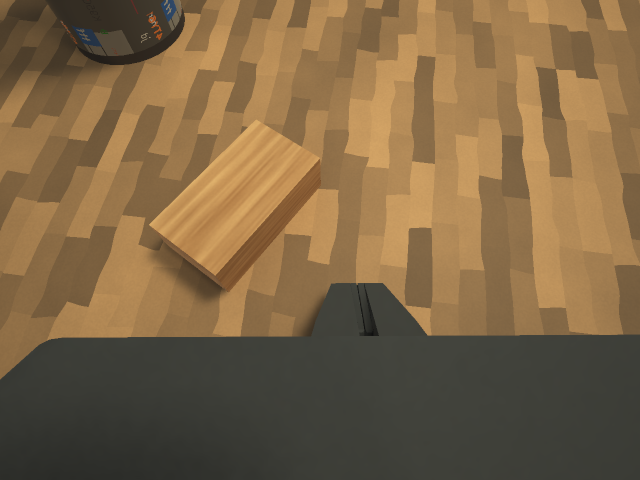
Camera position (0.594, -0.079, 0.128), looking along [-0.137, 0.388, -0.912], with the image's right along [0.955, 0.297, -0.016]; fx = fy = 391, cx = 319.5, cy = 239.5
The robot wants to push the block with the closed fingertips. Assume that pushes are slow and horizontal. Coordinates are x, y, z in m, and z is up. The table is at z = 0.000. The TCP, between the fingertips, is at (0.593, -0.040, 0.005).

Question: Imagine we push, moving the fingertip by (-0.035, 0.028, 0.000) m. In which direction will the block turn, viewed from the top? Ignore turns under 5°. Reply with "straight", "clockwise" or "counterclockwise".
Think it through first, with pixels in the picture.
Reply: The push goes from (356, 290) to (285, 193).
In the picture, it goes mostly up.
The center of mass is at (242, 203). Projected to the push's height, it's at (244, 208).
The push's line passes right of the center of mass.
Pushing up, right of the center of mass, turns it counterclockwise.
Answer: counterclockwise
